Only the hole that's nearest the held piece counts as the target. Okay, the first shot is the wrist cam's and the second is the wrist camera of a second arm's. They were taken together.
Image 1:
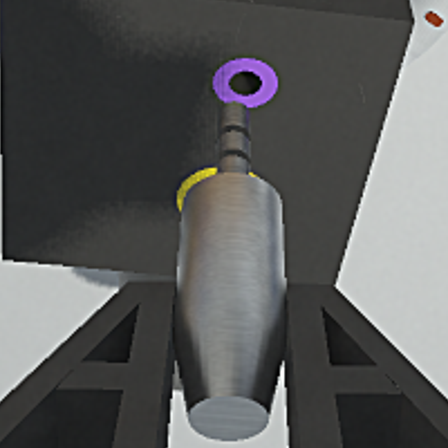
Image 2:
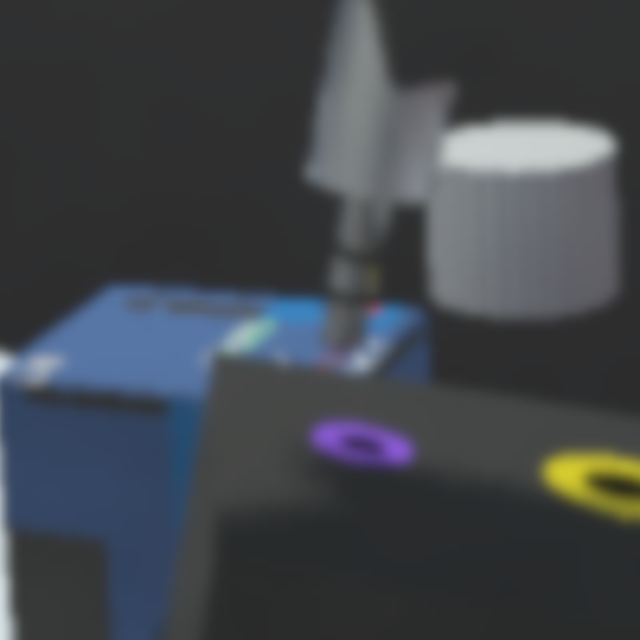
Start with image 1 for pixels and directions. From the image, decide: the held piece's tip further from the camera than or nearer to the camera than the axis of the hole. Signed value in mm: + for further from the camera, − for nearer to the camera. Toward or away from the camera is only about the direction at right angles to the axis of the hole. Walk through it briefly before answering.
Image 1: leading end at [233, 109], hole at [245, 83]
Image 2: leading end at [340, 348], hole at [362, 444]
Let g be the gap along the axis, d the offset away from image 1's camera, and s the offset to the right in image 1
s ≈ -1.3 mm
In image 1 it looks 2.9 mm out along the axis: 0.66 g + 0.75 d + 0.01 s = 2.9
In image 2 it looks 7.2 mm out along the axis: 0.94 g + 0.08 d + 0.32 s = 7.2
Solving: g = 8.4 mm, d = -3.5 mm
Final answer: -3.5
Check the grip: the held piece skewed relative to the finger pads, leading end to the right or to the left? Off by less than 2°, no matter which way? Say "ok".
ok
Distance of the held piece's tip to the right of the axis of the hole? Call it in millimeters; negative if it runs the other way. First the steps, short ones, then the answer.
Leading end at [233, 109], hole at [245, 83]
Gap along the axis ≈ 8.3 mm
Pushed straight in, it lands at [234, 61]
Its miss has a component of 11.0 px to the left
Scale that way ≈ 8.35 px/mm
Offset = 11.0 / 8.35 = 1.3 mm
Final answer: -1.3
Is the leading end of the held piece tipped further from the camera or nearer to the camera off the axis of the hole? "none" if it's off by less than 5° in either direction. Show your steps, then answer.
If it were straight, the held piece would be seen about 43° from end-on
It's seen about 43° from end-on
Its back end leans 43 - 43 = 0°
Final answer: none
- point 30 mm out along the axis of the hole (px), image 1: [245, 296]
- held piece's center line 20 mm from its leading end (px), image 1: [231, 258]
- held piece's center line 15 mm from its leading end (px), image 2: [373, 170]
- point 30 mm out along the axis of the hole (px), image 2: [428, 89]
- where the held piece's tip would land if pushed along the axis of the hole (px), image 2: [323, 445]
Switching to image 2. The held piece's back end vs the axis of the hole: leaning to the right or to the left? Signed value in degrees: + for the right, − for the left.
0
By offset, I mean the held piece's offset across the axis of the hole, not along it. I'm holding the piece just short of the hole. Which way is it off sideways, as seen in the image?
Left.
